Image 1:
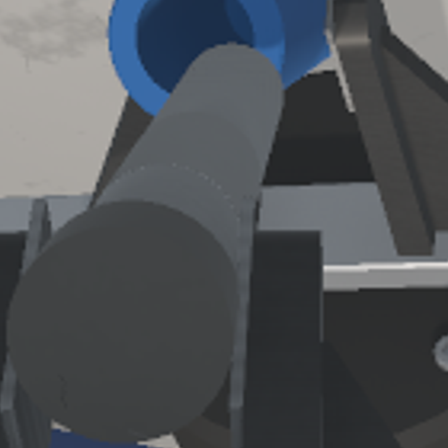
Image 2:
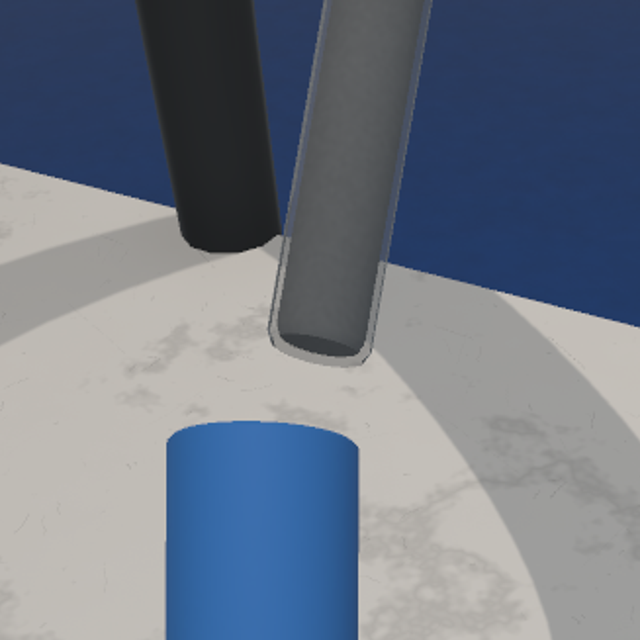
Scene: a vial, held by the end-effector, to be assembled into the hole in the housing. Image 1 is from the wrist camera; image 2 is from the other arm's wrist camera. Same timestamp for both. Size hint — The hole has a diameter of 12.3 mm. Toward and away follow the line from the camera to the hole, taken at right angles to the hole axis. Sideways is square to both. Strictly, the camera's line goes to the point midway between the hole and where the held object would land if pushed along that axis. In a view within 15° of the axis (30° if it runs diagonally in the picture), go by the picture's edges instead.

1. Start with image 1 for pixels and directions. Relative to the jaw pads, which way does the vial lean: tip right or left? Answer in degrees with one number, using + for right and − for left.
0

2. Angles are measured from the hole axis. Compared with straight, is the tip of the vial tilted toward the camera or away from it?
The tip is tilted 8° away from the camera.

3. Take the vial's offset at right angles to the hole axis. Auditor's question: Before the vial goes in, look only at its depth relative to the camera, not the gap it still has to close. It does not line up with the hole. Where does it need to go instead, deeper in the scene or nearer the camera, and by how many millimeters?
Deeper in the scene, 3.0 mm

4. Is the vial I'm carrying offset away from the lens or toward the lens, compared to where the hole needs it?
It's offset toward the lens.

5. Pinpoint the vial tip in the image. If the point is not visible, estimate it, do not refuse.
x=233, y=93

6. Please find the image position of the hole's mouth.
x=194, y=40

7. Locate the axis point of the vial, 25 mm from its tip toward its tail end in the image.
x=213, y=136

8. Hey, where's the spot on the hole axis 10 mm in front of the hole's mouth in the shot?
x=168, y=52

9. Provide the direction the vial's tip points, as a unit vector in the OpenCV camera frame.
[-0.04, -0.26, 0.96]

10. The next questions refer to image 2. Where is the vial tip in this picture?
x=318, y=351

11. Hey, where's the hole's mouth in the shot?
x=264, y=443

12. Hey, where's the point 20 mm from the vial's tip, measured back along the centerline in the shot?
x=354, y=138

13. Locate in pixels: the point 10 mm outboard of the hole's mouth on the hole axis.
x=265, y=340

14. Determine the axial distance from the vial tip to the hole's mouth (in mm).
7.6

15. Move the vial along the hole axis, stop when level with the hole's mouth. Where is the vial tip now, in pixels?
x=317, y=433

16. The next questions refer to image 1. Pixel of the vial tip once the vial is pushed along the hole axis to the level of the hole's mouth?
x=251, y=81

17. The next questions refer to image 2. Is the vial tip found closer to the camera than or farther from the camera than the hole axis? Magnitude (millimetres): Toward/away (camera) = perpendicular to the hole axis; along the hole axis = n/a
4.9 mm closer

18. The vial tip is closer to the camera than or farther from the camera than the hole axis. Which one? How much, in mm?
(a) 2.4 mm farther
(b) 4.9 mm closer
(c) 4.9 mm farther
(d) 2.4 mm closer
b
